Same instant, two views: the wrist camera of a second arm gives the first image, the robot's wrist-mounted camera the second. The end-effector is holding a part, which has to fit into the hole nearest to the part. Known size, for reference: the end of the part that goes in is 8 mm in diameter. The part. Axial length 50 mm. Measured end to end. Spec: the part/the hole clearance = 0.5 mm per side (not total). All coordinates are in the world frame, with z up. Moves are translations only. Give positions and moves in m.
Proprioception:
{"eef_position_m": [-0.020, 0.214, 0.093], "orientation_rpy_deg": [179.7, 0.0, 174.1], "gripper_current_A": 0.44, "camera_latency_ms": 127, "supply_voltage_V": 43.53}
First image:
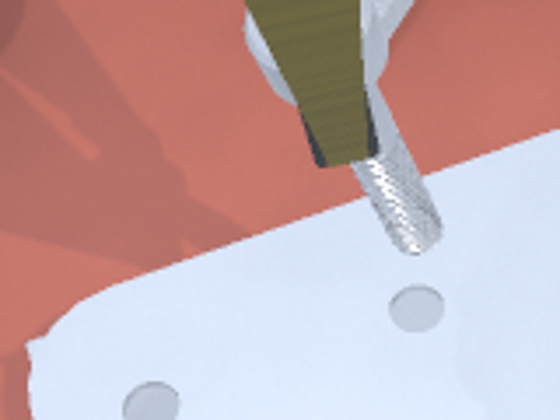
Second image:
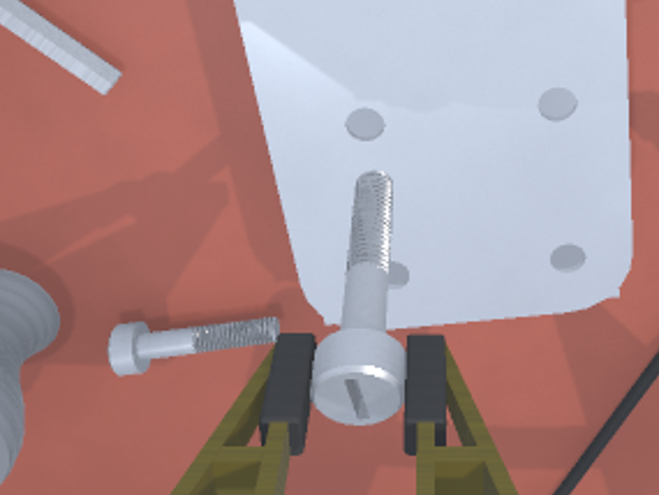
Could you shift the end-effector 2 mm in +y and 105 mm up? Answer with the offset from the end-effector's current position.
[0.000, 0.002, 0.105]

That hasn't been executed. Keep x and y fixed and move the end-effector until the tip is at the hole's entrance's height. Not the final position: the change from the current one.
[0.000, 0.000, -0.028]
